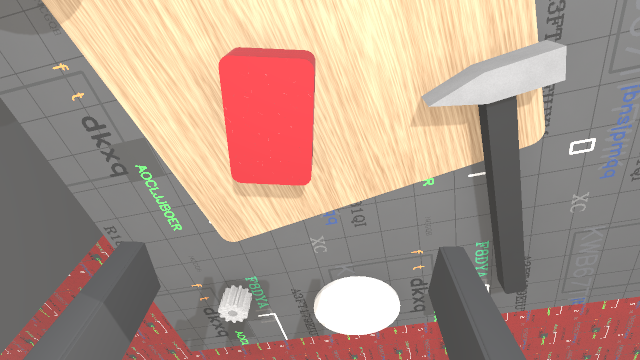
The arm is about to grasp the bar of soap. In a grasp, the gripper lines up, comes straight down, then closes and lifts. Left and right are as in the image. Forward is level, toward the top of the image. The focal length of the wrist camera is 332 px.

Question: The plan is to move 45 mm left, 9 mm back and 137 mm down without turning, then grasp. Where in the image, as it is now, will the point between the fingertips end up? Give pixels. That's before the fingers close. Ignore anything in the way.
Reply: (244, 124)

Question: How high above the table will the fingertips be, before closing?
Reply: 15 mm

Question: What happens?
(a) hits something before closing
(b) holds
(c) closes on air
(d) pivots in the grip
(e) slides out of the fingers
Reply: a
